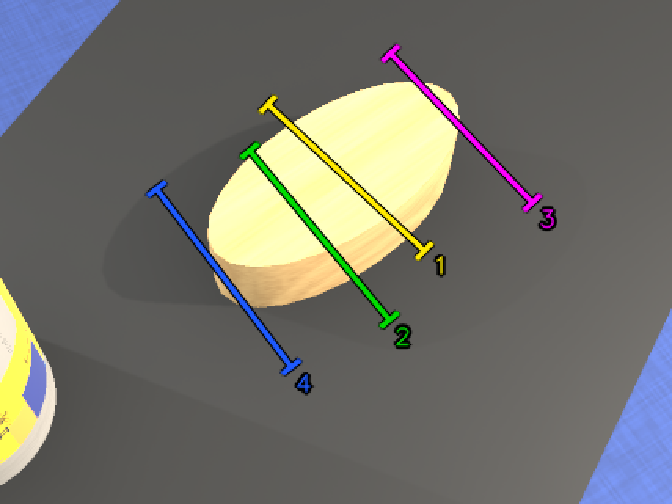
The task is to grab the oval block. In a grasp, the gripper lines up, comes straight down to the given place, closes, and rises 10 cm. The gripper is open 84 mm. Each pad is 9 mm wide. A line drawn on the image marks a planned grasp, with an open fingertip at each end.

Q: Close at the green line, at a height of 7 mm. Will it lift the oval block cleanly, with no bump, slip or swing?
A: Yes
